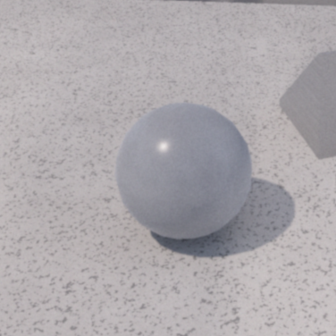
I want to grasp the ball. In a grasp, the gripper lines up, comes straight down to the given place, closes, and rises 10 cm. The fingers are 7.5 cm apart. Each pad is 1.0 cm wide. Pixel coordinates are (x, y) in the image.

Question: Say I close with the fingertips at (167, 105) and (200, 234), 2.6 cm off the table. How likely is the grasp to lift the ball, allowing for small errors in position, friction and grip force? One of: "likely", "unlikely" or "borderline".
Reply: borderline
